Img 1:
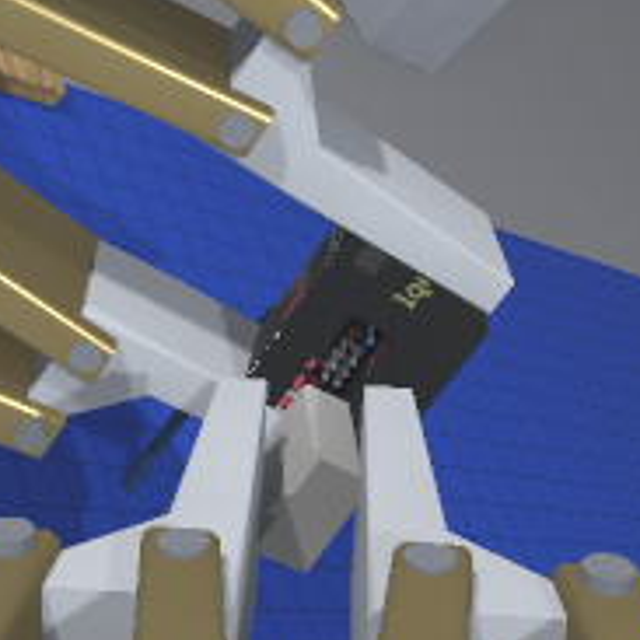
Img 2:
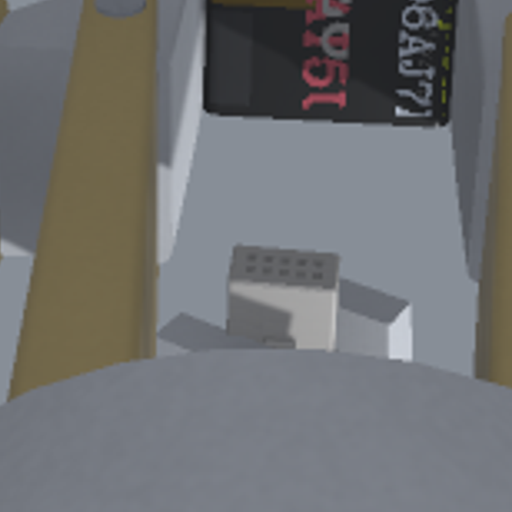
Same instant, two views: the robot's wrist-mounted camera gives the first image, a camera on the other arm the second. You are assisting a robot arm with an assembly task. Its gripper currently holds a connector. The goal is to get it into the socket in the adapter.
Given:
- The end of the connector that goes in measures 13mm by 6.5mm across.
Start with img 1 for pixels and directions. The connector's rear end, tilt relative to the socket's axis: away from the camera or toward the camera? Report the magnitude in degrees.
Away, 6°
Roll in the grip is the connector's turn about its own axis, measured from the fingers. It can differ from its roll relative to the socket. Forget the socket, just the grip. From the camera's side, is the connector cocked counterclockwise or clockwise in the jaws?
clockwise
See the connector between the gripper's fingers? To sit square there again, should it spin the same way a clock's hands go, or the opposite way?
It should spin the opposite way to a clock's hands, by 29°.
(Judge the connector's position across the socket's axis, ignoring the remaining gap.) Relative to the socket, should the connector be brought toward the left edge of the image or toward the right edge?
It should be brought toward the right edge.
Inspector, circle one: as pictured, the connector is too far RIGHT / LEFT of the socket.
Left
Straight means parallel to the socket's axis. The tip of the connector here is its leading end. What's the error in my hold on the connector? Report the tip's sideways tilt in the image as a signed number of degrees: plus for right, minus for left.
-10°
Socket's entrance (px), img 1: [346, 364]
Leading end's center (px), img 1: [300, 431]
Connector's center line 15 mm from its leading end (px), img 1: [311, 506]
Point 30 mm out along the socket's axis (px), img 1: [333, 472]
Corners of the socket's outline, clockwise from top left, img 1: [353, 314], [395, 341], [340, 412], [299, 386]
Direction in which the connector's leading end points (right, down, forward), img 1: [-0.07, -0.50, 0.86]
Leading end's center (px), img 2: [284, 266]
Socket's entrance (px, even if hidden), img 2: [308, 82]
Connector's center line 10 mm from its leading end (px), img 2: [282, 329]
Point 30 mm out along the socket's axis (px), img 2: [298, 306]
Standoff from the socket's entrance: 21.9 mm
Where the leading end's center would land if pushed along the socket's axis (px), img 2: [291, 96]
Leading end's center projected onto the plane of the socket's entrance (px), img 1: [313, 357]
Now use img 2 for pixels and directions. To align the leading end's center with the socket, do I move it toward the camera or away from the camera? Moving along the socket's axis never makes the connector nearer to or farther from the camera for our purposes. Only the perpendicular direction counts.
Away
